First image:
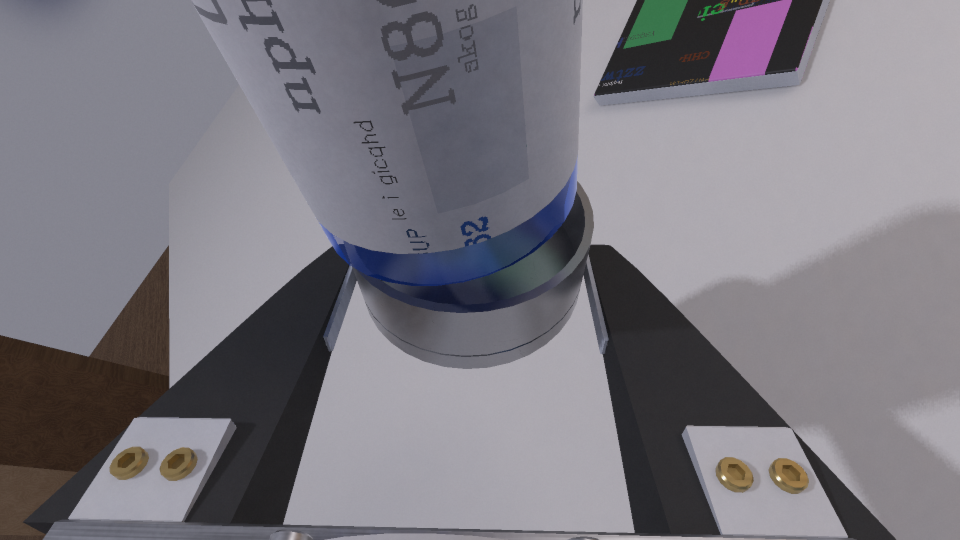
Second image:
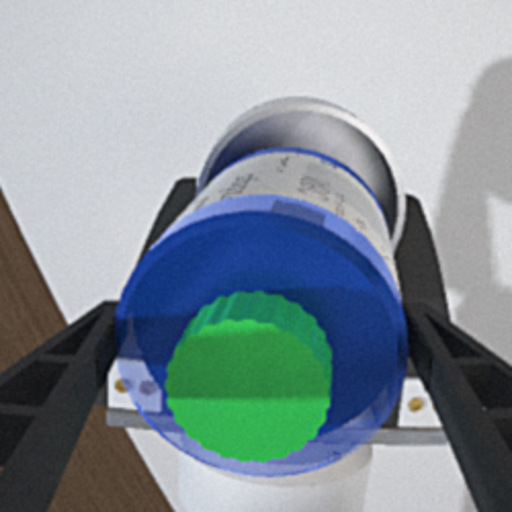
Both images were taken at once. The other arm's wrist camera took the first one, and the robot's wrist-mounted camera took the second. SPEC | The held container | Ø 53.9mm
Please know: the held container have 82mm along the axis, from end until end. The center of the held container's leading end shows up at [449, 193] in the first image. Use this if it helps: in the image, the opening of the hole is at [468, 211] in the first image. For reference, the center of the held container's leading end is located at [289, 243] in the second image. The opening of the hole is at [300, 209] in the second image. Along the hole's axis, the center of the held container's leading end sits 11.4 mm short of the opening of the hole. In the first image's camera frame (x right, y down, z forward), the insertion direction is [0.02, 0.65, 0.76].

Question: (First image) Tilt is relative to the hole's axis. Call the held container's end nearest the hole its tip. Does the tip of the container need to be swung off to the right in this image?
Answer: No.

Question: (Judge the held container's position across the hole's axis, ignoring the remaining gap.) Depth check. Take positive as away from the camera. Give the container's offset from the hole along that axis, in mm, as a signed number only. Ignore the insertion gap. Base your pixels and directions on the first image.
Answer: -6.6

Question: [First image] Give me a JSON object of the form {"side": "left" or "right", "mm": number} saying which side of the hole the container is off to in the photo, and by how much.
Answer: {"side": "left", "mm": 3.9}

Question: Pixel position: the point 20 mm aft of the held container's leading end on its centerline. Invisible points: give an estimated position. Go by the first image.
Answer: [428, 109]

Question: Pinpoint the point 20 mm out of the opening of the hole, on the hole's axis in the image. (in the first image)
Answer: [463, 140]

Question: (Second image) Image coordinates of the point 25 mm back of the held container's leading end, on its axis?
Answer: [280, 274]

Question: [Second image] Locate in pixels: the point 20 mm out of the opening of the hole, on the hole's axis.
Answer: [304, 228]

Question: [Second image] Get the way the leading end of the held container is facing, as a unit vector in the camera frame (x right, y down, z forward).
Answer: [0.12, -0.24, 0.96]

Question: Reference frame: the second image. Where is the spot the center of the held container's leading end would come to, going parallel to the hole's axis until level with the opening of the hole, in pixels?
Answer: [287, 231]

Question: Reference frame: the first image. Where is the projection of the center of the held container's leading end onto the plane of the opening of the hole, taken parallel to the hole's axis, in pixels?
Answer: [453, 231]

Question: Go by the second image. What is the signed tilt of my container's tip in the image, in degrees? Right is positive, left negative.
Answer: 7°

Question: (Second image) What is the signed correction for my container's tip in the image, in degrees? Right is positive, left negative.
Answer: -7°

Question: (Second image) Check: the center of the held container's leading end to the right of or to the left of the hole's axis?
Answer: Left

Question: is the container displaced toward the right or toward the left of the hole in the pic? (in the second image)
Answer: toward the left
